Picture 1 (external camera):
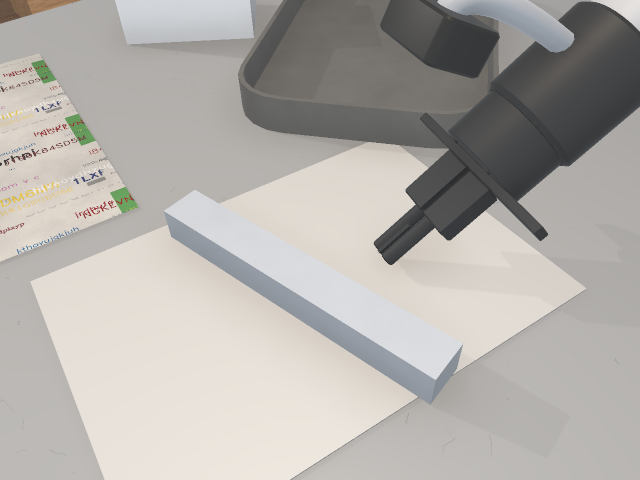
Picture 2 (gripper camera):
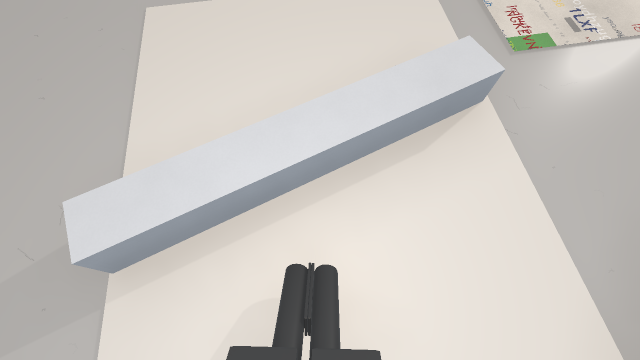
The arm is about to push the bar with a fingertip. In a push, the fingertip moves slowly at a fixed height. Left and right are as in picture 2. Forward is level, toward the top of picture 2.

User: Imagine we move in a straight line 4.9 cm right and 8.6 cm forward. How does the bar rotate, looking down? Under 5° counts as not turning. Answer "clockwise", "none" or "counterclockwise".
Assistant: counterclockwise
